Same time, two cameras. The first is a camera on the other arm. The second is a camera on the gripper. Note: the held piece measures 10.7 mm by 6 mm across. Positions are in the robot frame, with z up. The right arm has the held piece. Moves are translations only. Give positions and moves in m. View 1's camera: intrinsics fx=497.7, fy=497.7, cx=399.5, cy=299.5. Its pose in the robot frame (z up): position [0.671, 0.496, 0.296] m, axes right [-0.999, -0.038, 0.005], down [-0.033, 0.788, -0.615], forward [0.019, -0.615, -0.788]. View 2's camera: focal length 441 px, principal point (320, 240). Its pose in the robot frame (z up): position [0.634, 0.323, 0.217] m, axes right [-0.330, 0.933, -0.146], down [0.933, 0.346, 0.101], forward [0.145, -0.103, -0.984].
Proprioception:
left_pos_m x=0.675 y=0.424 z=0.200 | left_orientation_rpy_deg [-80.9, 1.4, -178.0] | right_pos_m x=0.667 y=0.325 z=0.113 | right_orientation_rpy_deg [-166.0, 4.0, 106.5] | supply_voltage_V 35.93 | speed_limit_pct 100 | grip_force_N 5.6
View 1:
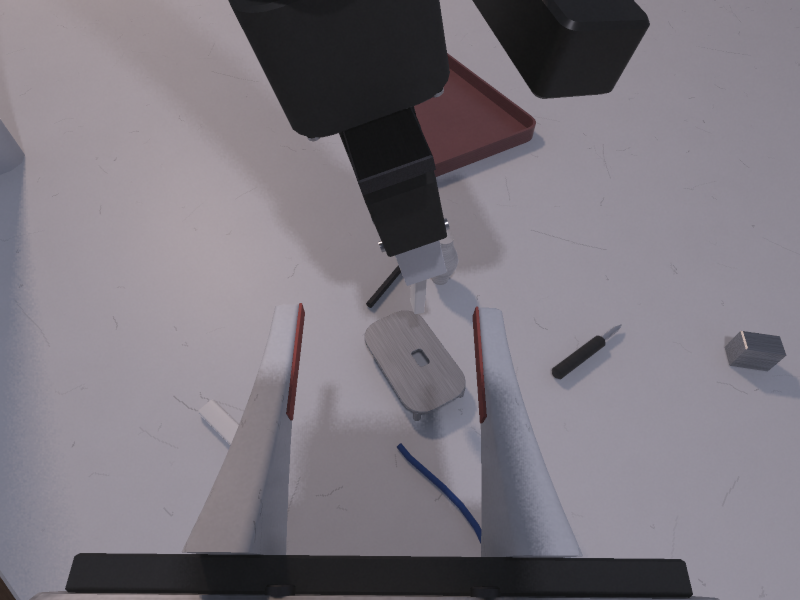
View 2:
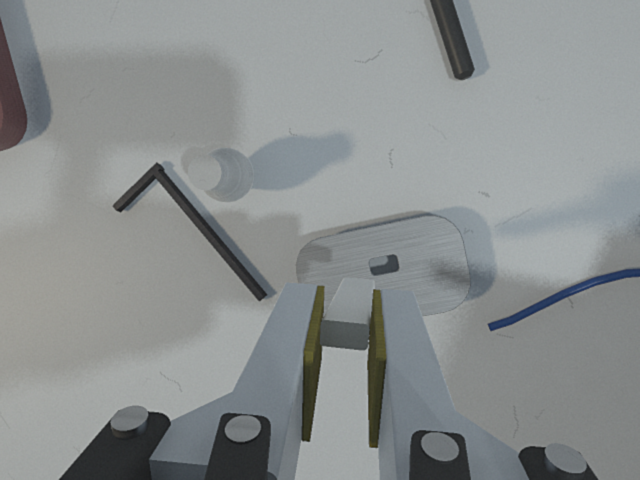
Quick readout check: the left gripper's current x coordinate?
0.675 m
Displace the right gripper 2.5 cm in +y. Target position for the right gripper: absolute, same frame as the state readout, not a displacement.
x=0.667 y=0.350 z=0.113
